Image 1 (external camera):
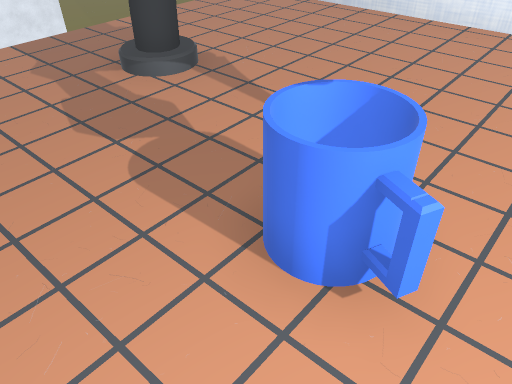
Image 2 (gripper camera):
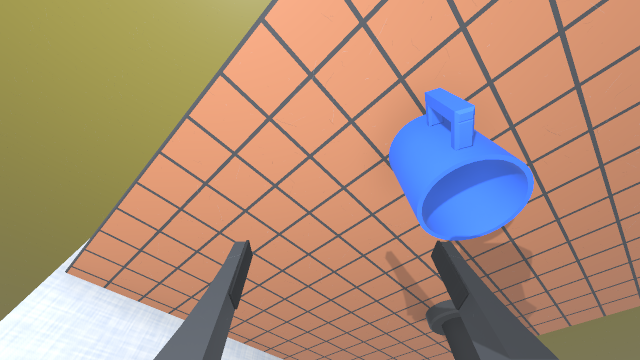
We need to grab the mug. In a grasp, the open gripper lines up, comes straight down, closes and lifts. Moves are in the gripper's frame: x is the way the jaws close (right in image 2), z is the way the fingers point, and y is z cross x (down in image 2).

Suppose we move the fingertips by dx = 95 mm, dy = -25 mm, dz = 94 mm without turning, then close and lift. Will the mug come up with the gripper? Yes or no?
Yes

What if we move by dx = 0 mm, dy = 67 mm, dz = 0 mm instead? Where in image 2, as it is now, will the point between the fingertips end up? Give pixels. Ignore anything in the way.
(336, 323)

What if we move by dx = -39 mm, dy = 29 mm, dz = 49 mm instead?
(276, 218)

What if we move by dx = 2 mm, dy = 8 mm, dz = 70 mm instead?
(336, 176)

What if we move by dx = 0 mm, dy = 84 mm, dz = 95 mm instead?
(329, 228)
